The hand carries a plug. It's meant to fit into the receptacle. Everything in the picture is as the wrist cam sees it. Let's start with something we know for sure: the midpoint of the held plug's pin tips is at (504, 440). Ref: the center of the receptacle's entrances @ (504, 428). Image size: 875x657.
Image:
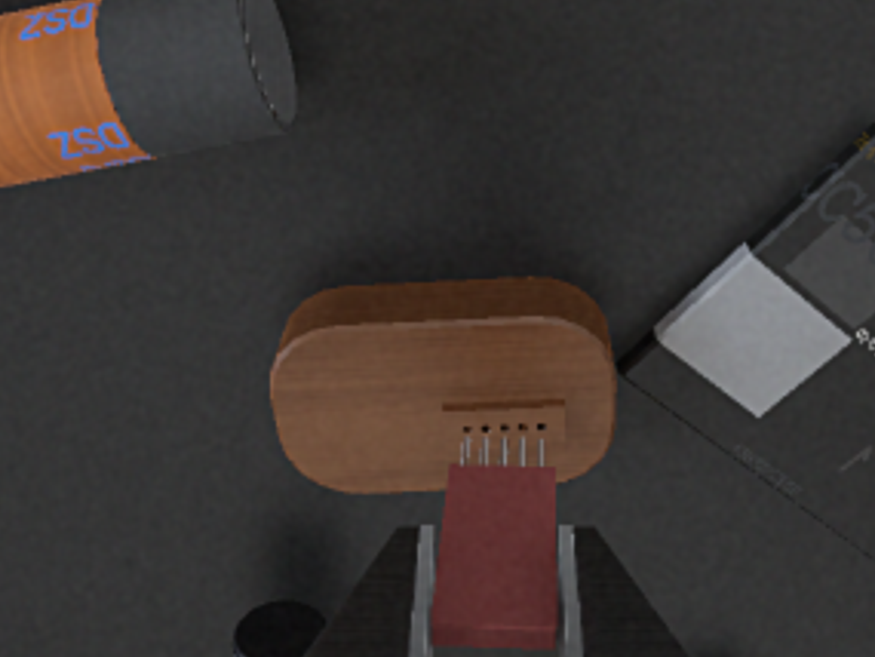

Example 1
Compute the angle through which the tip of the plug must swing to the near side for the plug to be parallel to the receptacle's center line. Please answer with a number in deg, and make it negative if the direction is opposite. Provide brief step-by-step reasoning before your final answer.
Tip at (504, 440)
30 mm back along its center line: (495, 603)
If it were straight, that would be at (506, 603)
The difference has a component of 0.1 px to the far side
At about 6.22 px/mm, that's 0.1 / 6.22 = 0.0 mm
Its rear end leans asin(0.0 / 30) = 0° that way
=> 0
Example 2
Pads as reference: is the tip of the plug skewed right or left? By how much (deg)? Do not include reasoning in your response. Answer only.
right, 2°
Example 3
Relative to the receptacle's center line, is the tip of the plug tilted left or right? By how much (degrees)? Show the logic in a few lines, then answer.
Tip at (504, 440)
30 mm back along its center line: (495, 603)
If it were straight, that would be at (506, 603)
The difference has a component of 10.7 px left
At about 8.88 px/mm, that's 10.7 / 8.88 = 1.2 mm
Its rear end leans asin(1.2 / 30) = 2° that way, so its tip points right
=> right, 2°
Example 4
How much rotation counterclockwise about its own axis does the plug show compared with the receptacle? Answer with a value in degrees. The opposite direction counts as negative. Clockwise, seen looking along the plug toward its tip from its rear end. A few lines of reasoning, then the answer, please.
Across its tip, its midline runs from (463, 439) to (545, 441)
Matched to the receptacle, that would run from (463, 441) to (545, 439)
So it's rolled about 3° clockwise
=> -3
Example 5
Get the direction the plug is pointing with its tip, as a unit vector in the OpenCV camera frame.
[0.04, -0.58, 0.81]
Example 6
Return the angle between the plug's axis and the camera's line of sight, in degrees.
38°
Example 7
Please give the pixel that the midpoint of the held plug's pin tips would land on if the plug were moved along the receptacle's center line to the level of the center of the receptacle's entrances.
(504, 429)
